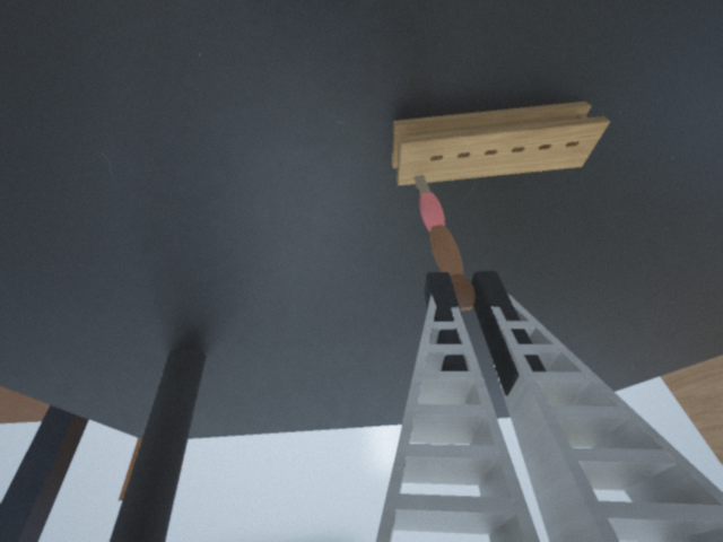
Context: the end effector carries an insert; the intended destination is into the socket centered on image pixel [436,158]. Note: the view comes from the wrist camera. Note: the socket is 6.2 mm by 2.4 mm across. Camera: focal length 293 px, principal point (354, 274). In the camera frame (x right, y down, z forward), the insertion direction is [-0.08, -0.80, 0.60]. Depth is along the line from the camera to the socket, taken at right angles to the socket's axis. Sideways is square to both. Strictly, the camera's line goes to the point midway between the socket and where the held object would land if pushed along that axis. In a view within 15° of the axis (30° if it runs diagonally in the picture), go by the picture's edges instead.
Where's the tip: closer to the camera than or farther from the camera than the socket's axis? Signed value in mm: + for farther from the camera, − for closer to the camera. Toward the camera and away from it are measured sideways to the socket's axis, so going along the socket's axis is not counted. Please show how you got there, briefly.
Tip at (418, 176), socket at (436, 158)
Gap along the axis ≈ 3.2 mm
Pushed straight in, it lands at (417, 172)
Its miss has a component of 4.6 px farther from the camera
Scale that way ≈ 1.64 px/mm
Offset = 4.6 / 1.64 = 2.8 mm
So: 2.8
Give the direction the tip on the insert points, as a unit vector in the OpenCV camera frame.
[-0.08, -0.80, 0.60]
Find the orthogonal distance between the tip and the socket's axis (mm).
11.3 mm
